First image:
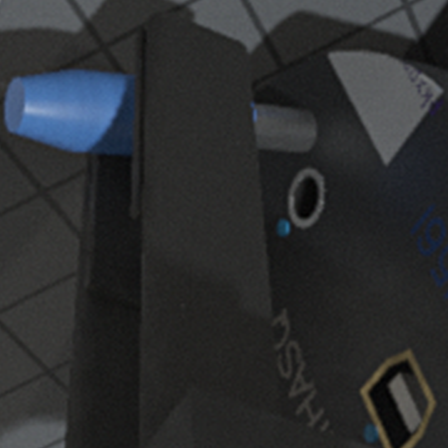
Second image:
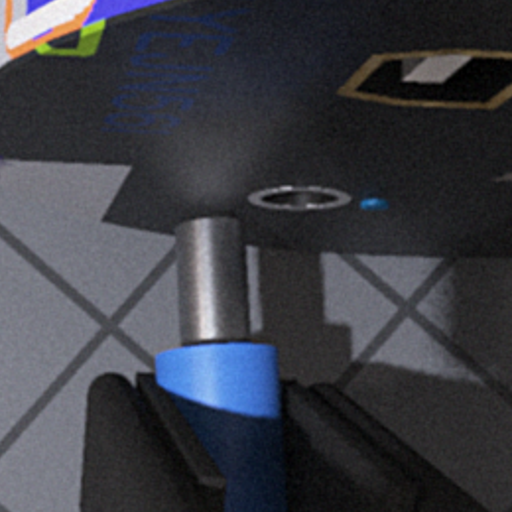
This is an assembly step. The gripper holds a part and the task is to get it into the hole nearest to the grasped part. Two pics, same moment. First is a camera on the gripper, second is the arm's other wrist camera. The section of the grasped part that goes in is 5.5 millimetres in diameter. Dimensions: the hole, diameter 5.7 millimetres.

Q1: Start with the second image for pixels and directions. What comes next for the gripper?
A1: Tilt the part's tail end 5° left, pivoting on its leading end. Move the part 6.7 mm right and 5.1 mm to the near side. Then guide it straight in.
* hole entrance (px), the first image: (306, 197)
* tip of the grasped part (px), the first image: (309, 131)
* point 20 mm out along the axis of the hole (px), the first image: (169, 173)
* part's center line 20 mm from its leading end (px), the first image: (170, 118)
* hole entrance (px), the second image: (299, 198)
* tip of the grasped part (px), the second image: (209, 216)
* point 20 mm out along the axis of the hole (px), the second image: (289, 465)
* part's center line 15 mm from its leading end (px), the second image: (219, 404)
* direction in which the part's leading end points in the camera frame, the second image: [-0.03, -0.99, 0.10]
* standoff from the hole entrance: 0.3 mm
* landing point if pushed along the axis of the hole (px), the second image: (209, 211)
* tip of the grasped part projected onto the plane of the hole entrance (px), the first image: (311, 131)
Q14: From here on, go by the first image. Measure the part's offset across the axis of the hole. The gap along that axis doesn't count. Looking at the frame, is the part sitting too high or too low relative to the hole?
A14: Too high
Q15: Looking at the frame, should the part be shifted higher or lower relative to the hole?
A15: Lower
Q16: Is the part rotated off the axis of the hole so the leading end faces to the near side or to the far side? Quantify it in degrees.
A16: near side, 1°
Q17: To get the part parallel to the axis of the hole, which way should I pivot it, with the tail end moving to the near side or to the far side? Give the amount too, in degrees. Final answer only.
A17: near side, 1°
